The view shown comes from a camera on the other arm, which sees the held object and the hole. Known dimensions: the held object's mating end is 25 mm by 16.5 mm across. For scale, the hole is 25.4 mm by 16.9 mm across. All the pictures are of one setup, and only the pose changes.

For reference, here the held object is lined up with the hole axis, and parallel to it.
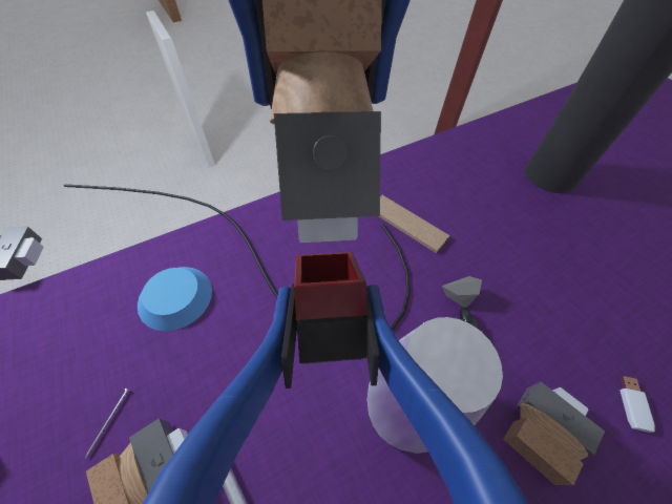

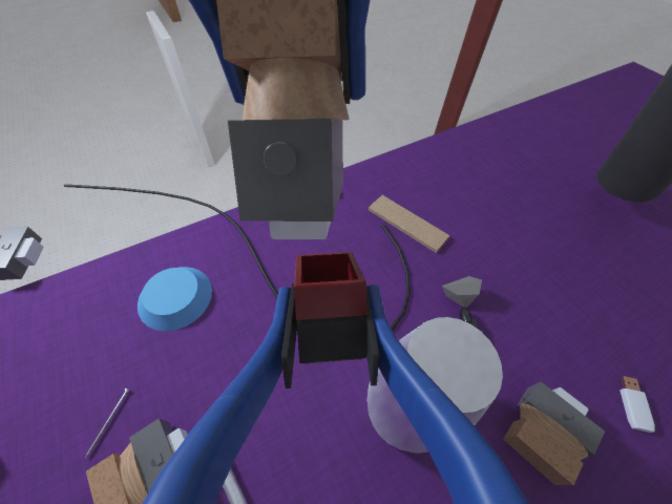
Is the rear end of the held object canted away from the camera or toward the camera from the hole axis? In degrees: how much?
Toward, 4°
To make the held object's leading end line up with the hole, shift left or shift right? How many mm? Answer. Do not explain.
Right, 6.6 mm
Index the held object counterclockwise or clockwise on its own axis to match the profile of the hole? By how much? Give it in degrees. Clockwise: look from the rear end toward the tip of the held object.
Counterclockwise, 9°
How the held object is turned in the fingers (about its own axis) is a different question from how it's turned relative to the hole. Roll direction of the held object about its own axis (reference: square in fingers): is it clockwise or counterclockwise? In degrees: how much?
Counterclockwise, 2°
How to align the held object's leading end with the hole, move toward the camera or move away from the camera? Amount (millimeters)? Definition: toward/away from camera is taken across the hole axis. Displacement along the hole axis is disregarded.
Toward, 3.7 mm
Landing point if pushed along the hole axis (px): [307, 263]

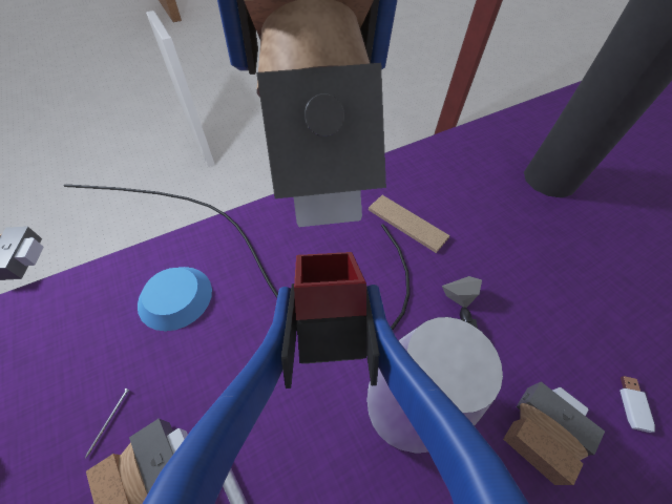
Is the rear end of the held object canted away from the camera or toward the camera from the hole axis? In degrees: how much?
0°
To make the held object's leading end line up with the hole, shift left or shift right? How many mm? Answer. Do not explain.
Left, 0.5 mm
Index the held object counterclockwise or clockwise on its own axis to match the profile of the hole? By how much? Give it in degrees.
0°
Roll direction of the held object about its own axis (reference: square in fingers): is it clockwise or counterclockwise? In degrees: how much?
0°
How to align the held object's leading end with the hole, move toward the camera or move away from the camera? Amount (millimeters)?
Away, 8.0 mm
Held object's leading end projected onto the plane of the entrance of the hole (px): [329, 275]

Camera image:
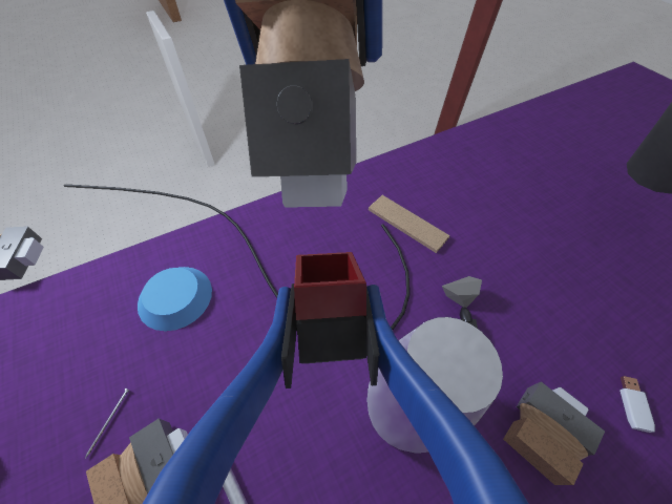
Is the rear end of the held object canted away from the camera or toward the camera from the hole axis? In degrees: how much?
0°
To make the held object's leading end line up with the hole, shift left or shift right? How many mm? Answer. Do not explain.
Right, 1.9 mm
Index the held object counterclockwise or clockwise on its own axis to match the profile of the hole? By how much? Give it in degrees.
Counterclockwise, 10°
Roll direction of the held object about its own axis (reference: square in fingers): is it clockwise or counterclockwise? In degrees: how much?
Counterclockwise, 4°
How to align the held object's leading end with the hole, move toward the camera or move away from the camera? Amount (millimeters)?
Toward, 1.0 mm
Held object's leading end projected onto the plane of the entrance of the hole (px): [321, 265]

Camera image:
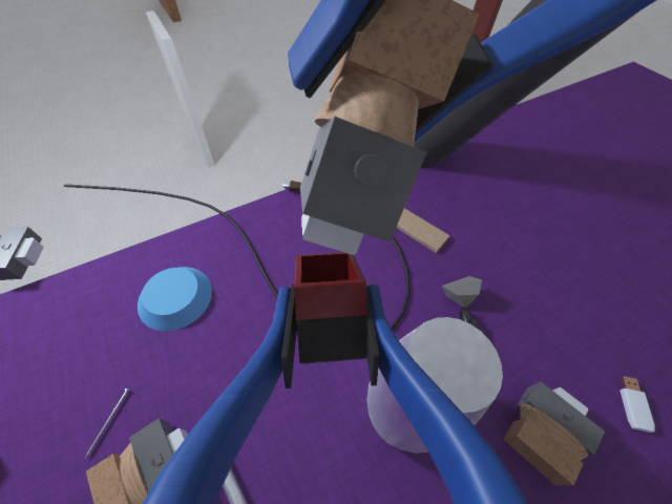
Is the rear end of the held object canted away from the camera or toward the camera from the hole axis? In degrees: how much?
Away, 1°
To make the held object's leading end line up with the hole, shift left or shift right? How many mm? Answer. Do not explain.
Right, 0.2 mm
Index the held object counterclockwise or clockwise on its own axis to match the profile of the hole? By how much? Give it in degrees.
Clockwise, 1°
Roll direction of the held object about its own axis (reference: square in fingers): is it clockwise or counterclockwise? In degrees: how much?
Clockwise, 30°
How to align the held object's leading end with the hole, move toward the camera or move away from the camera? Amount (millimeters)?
Toward, 2.1 mm
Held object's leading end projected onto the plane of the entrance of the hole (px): [326, 264]

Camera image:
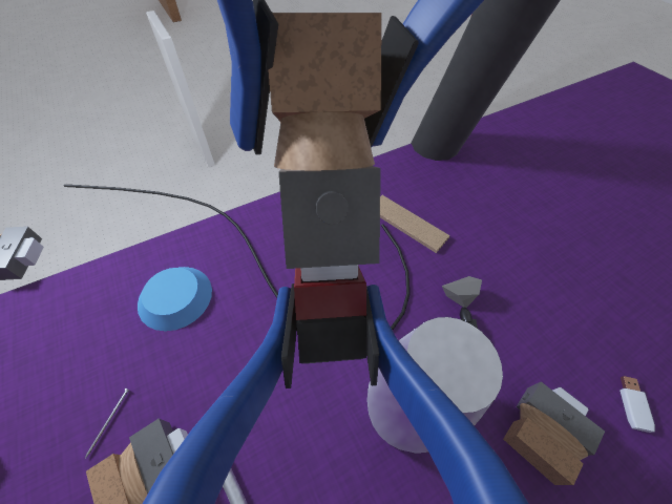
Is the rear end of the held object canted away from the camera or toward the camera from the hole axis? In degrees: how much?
0°
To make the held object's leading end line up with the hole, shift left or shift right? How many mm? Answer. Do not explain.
Left, 0.1 mm
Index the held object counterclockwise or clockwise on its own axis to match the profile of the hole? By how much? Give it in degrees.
0°
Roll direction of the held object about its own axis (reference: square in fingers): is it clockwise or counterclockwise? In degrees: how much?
Clockwise, 23°
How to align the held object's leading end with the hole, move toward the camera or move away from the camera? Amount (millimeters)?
Toward, 0.1 mm
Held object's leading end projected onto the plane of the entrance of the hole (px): [327, 266]

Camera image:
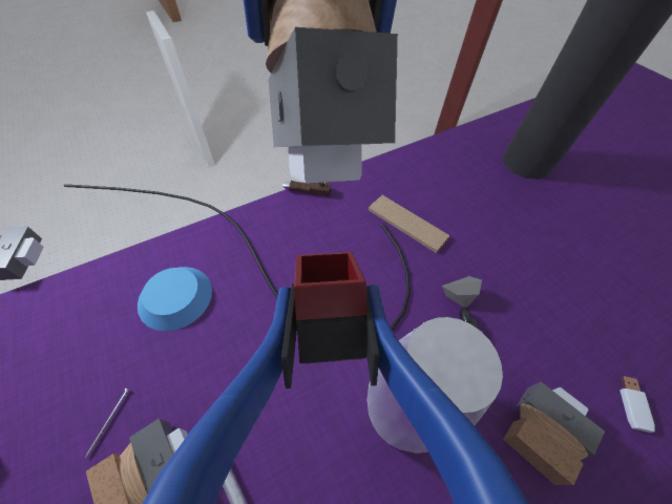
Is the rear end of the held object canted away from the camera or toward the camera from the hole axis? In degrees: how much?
0°
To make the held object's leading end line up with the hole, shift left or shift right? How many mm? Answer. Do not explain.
Right, 0.3 mm
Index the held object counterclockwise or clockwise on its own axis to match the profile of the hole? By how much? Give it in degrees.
Clockwise, 11°
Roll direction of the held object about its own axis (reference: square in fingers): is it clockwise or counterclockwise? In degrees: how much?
Counterclockwise, 8°
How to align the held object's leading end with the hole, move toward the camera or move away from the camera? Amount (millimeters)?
Toward, 3.9 mm
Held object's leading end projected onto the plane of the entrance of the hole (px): [326, 262]
